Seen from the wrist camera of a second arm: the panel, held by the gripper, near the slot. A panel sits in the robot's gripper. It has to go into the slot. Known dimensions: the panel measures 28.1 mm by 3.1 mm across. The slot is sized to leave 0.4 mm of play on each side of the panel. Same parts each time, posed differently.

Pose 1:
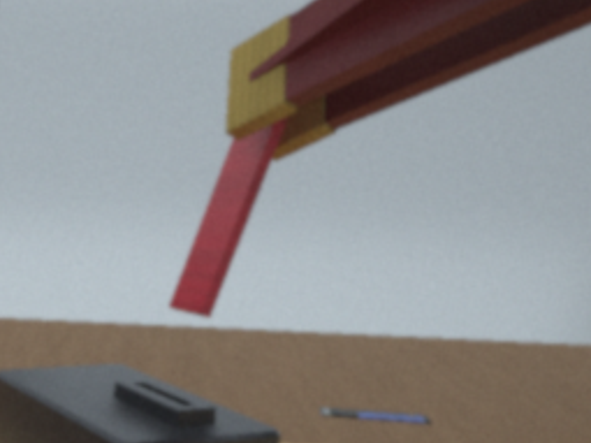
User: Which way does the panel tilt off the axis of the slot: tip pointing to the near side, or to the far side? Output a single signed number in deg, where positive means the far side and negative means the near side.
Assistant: -10.5

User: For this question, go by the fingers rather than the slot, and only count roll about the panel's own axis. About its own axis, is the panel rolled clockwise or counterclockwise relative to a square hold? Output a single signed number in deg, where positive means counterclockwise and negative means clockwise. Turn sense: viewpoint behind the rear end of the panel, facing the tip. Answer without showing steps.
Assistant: -20.3
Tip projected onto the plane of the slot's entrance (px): (181, 389)

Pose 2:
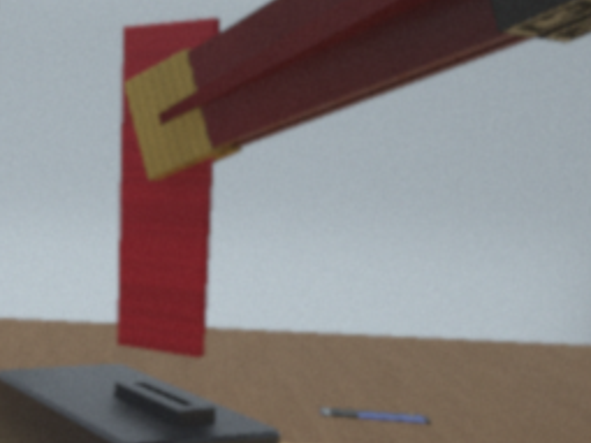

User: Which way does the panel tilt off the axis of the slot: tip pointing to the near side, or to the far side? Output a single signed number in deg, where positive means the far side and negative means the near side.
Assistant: +1.3

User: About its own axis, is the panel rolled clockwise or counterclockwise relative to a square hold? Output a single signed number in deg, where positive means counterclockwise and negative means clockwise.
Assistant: +0.1
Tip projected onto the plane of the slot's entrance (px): (156, 392)

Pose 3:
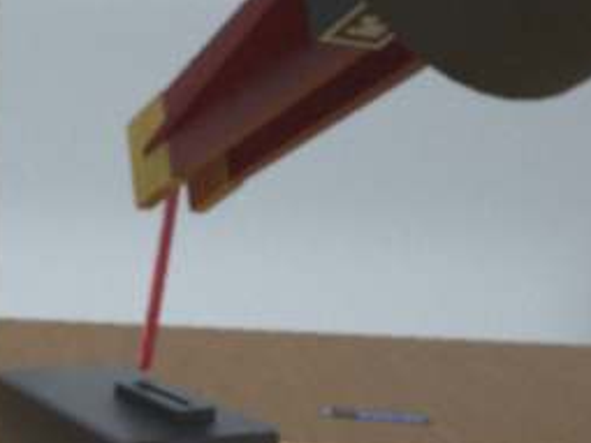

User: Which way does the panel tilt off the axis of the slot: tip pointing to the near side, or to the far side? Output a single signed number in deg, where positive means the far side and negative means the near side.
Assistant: -13.7

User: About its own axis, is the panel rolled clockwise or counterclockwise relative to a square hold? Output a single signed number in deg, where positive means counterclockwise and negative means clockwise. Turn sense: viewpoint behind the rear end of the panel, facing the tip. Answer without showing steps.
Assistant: -27.8
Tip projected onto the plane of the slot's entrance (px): (142, 383)

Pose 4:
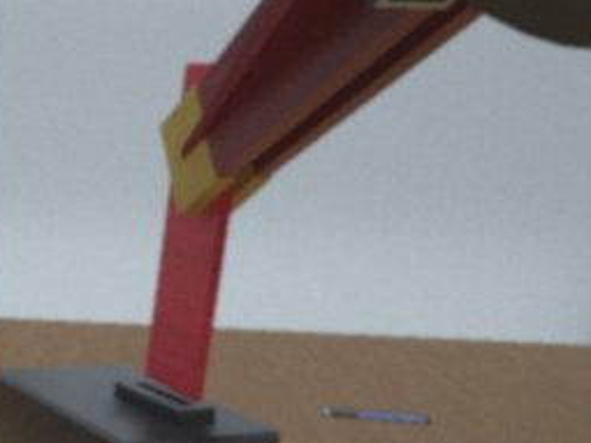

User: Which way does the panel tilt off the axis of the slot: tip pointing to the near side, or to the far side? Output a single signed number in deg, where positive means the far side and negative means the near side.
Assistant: +0.9

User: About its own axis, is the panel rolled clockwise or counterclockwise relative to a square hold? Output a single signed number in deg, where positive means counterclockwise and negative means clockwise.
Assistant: -0.2
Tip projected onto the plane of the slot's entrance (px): (171, 396)

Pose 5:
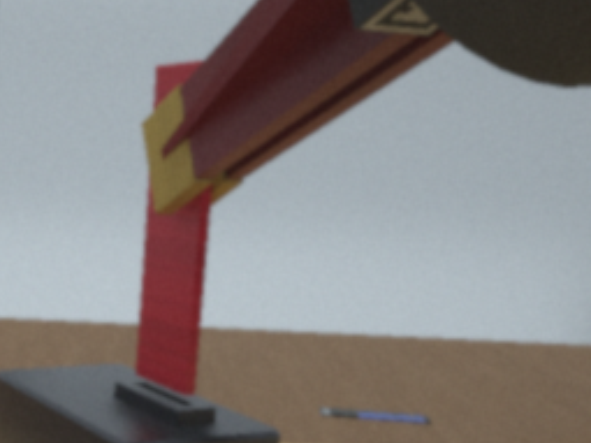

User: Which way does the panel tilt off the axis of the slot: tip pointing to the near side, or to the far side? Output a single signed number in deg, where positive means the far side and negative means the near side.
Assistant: 0.0

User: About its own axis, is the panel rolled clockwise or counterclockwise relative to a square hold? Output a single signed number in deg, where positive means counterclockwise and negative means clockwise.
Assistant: 0.0
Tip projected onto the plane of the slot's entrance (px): (163, 393)

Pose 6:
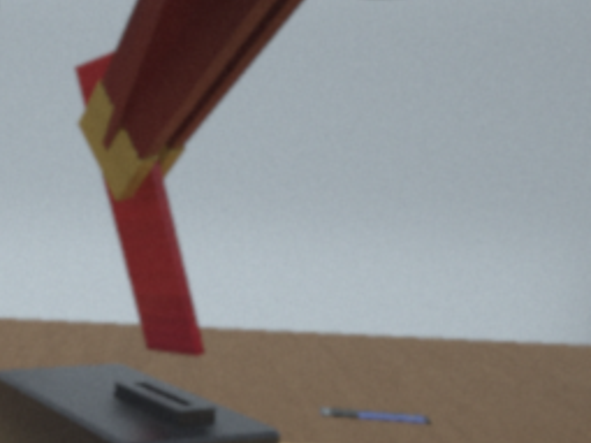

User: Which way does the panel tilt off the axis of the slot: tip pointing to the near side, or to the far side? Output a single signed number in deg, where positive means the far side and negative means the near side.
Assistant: +3.6

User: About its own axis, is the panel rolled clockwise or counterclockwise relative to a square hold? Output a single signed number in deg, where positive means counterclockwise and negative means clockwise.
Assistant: 0.0
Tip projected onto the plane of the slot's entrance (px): (172, 381)

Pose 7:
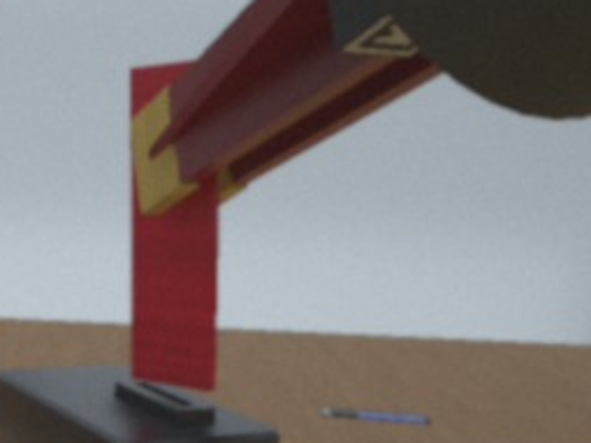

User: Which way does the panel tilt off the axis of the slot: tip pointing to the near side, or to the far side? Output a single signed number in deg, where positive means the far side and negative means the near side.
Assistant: -0.2

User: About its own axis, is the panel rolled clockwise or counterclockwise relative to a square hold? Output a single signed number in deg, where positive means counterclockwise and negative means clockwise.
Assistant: +19.9
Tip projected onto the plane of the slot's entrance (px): (171, 394)

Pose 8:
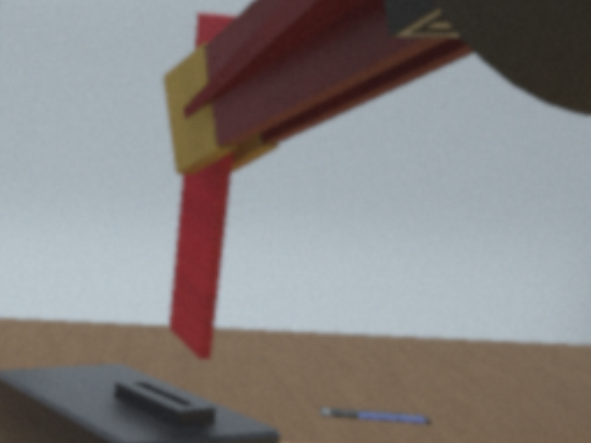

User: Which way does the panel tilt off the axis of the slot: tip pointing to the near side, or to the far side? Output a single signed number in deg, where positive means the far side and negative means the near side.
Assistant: +8.1

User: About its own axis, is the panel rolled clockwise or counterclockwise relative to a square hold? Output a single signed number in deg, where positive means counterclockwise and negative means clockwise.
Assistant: -11.9
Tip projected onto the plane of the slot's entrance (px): (184, 391)
